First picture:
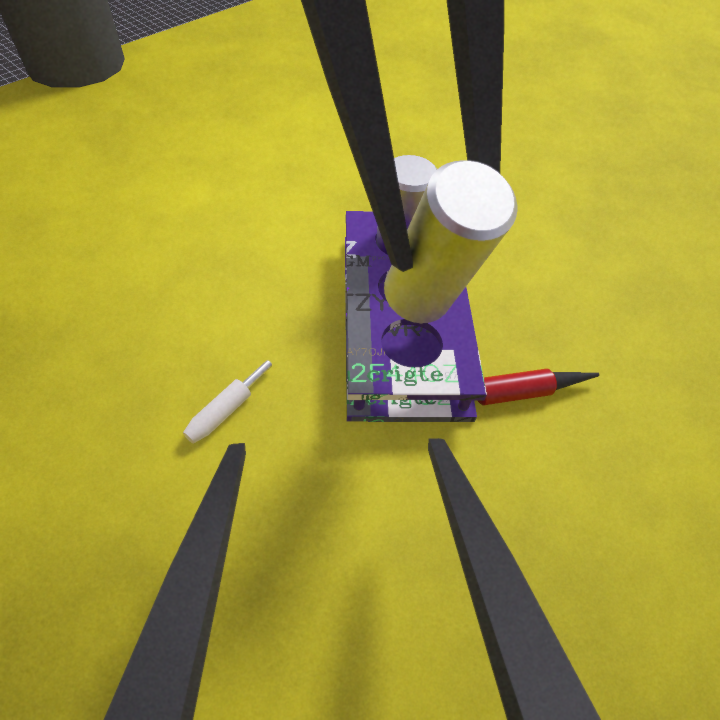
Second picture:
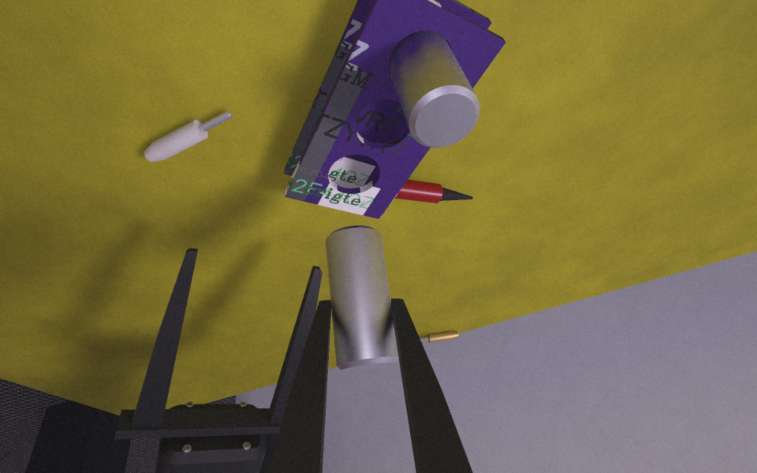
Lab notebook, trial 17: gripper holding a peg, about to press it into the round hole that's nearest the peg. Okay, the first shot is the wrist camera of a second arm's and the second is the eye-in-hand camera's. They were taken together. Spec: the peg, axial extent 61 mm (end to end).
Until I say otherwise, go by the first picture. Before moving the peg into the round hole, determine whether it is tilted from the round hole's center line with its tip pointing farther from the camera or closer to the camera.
Farther

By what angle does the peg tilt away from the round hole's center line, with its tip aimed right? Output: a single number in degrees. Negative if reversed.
-10

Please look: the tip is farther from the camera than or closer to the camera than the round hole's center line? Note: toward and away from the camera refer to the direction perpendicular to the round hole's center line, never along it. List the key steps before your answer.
The first picture: tip at x=417, y=293, round hole at x=412, y=342
The second picture: tip at x=352, y=235, round hole at x=354, y=175
Let g be the gap along the axis, d the offset away from the first picture's camera, and s the offset to the right in the first picture
s ≈ -1.9 mm
In the first picture it looks 18.8 mm out along the axis: 0.62 g + 0.79 d = 18.8
In the second picture it looks 28.0 mm out along the axis: 0.68 g - 0.51 d + 0.53 s = 28.0
Solving: g = 38.1 mm, d = -6.1 mm
Answer: Closer

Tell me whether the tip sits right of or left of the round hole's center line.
Left
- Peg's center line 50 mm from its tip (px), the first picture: x=461, y=217
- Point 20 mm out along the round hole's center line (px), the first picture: x=417, y=313
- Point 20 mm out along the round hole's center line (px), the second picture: x=359, y=201
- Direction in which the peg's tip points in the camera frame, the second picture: [-0.13, -0.92, 0.37]
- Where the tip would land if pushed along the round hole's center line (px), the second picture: x=344, y=181
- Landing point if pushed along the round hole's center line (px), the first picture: x=405, y=352

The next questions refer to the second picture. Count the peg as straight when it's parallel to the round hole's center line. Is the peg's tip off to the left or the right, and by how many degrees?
The right, 2°
